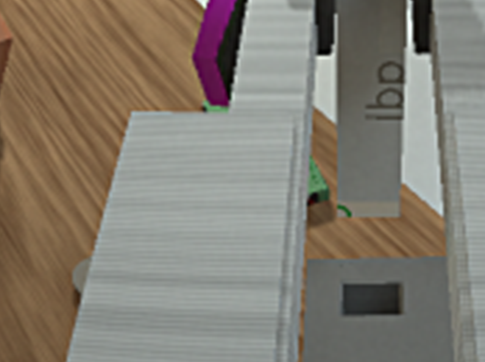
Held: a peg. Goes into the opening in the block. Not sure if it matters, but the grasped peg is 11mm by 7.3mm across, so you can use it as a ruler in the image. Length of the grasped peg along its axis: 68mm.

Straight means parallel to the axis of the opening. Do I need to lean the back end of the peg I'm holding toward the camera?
Yes.
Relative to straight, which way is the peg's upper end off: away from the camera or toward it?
Its upper end is off away from the camera.
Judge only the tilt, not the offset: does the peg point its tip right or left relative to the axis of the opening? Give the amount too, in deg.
1° left
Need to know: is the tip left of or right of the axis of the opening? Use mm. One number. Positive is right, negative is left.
-0.4
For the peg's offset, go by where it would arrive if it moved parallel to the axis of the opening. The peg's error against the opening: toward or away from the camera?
Away
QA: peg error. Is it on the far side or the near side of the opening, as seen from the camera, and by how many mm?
Far side, 4.9 mm
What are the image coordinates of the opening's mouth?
(371, 297)
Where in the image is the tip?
(368, 204)
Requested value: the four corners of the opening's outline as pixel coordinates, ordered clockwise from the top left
(342, 282), (400, 281), (401, 313), (341, 314)
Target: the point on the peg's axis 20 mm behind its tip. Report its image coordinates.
(369, 113)
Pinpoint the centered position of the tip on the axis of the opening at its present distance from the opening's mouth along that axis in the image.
(370, 225)
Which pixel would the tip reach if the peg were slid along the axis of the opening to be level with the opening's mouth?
(369, 277)
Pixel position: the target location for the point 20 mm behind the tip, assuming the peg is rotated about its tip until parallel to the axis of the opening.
(367, 125)
